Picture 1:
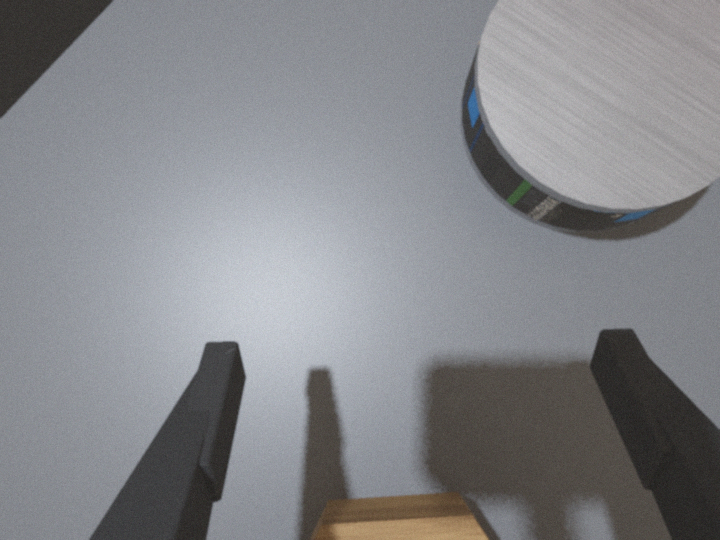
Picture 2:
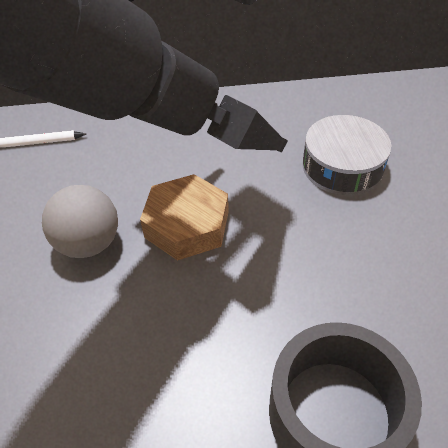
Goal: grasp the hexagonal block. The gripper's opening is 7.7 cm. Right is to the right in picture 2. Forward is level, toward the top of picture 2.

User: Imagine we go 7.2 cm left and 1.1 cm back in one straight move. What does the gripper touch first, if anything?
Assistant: Nothing
